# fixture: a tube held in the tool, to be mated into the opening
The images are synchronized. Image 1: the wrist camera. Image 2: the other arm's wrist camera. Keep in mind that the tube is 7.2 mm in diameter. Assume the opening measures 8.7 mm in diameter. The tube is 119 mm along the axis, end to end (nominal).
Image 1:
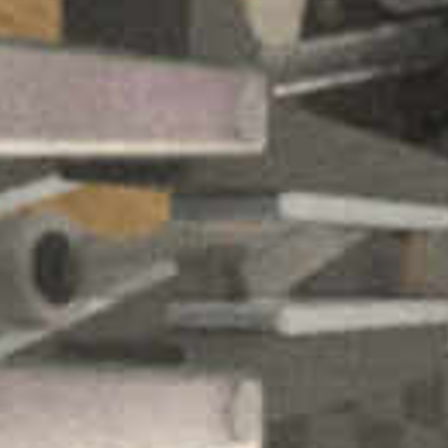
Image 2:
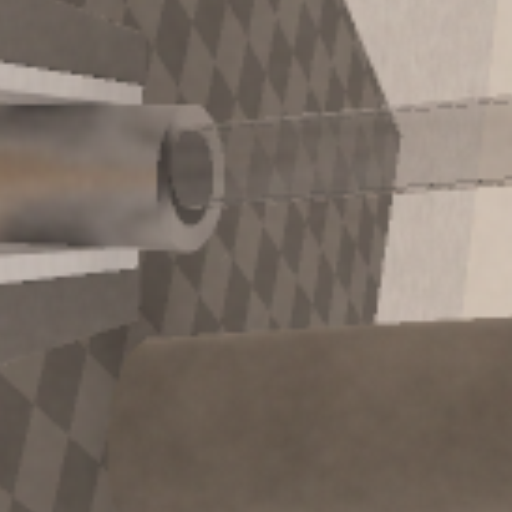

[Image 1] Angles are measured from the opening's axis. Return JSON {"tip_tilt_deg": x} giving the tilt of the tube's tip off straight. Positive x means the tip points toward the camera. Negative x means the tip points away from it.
{"tip_tilt_deg": -2}
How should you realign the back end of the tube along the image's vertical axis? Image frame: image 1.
Tilt it up
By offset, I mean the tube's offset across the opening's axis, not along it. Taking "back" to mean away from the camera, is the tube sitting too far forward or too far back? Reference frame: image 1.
too far back
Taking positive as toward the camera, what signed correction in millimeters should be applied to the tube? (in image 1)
+3.6 mm
